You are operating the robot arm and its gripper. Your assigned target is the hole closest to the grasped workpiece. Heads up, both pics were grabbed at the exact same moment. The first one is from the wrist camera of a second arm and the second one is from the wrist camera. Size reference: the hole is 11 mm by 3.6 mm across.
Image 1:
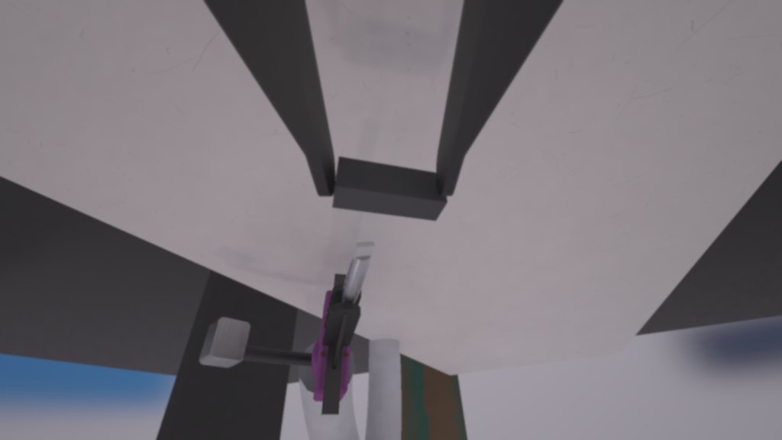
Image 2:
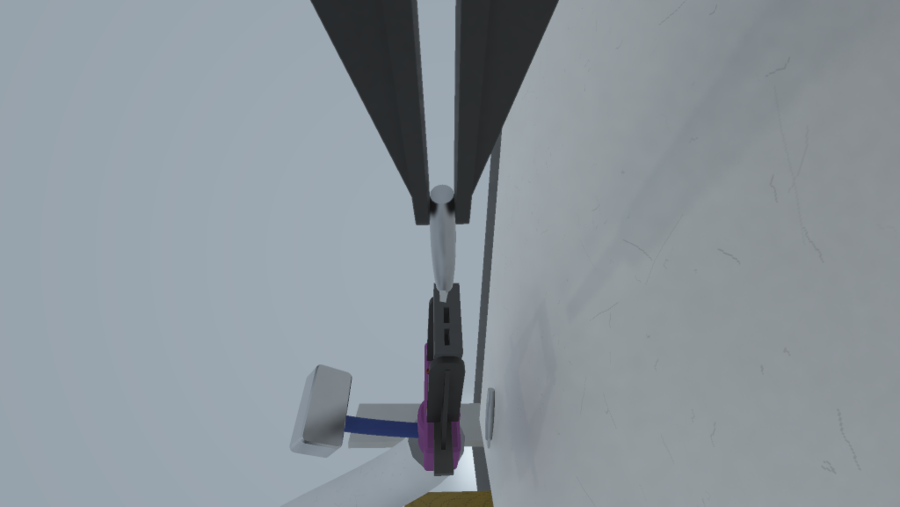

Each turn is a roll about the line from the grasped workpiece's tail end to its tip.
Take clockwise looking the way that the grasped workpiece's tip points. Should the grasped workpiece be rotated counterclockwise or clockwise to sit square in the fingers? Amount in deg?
counterclockwise, 12 degrees

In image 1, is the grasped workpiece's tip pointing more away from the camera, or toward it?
toward

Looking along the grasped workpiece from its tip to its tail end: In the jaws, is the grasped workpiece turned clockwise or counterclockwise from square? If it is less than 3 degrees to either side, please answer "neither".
counterclockwise

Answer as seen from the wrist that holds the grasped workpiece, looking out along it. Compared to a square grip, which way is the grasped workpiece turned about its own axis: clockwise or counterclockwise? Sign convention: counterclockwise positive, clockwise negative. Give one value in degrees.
-12

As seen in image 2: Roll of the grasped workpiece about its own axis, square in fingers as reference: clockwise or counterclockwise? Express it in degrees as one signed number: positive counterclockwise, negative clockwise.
-12
